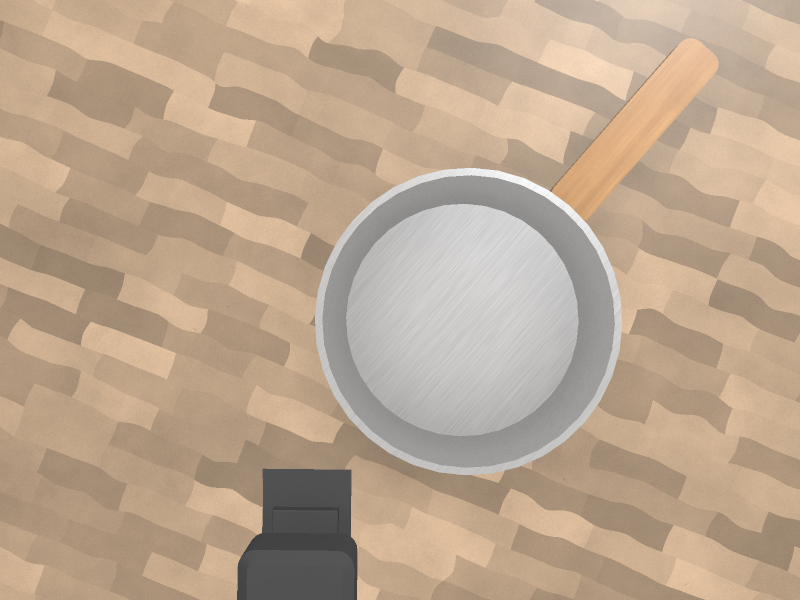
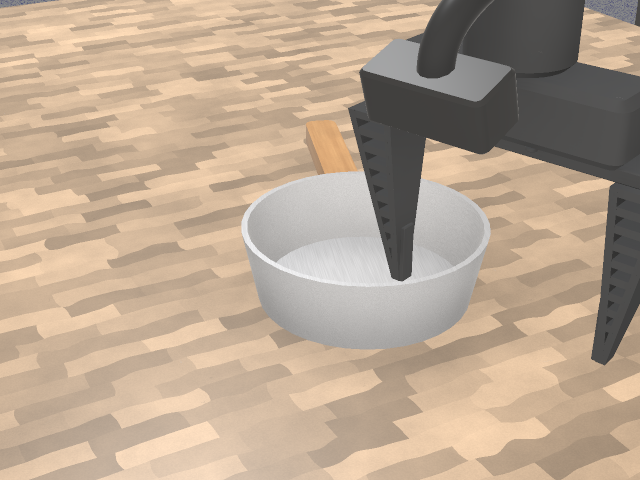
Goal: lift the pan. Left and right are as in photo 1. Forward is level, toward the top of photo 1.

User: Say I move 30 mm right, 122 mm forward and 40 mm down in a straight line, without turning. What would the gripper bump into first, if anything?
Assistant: The pan
